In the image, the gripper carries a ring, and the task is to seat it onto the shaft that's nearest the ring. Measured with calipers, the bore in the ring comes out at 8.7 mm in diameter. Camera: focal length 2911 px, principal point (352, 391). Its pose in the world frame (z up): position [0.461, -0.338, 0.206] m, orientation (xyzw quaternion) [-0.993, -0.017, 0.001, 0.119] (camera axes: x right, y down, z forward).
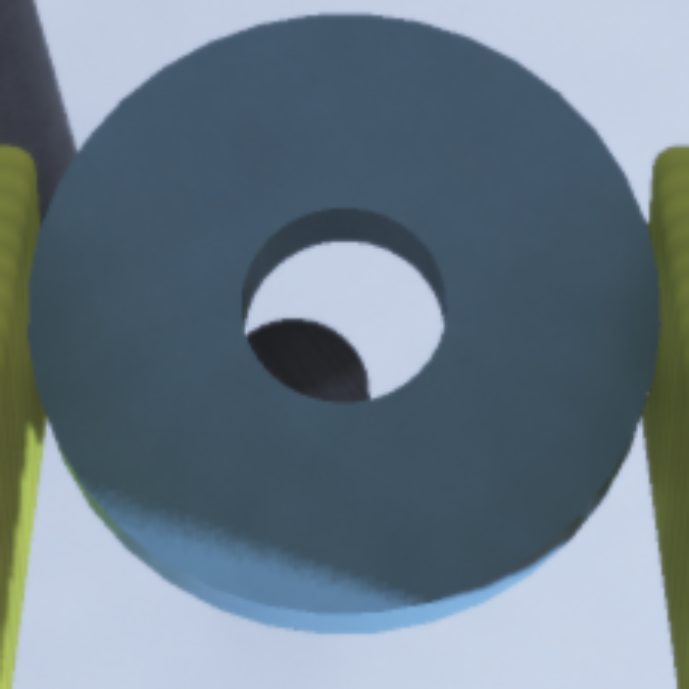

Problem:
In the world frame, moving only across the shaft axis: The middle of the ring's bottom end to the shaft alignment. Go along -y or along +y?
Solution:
-y

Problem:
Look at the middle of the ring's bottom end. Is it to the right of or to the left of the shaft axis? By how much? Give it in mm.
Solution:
Right, 2.3 mm

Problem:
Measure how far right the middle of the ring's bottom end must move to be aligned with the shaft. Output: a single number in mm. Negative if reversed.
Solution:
-2.3

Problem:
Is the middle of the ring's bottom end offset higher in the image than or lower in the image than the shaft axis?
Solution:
Higher

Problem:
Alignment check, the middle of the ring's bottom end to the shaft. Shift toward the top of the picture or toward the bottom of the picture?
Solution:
Down

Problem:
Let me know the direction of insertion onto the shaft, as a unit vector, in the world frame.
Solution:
[0.00, 0.00, -1.00]

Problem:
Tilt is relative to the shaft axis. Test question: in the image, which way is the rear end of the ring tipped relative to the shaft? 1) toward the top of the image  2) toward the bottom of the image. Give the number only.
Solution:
1

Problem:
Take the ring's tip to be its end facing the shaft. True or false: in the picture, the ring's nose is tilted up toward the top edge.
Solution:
False

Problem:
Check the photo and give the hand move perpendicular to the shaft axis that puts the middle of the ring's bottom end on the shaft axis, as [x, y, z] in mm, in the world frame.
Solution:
[-2.3, -1.5, 0.0]
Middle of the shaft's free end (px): (293, 392)
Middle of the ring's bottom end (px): (344, 335)
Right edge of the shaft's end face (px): (369, 392)
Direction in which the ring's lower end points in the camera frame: [0.01, 0.29, 0.96]
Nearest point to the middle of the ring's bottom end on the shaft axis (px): (291, 365)
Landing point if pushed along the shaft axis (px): (344, 362)
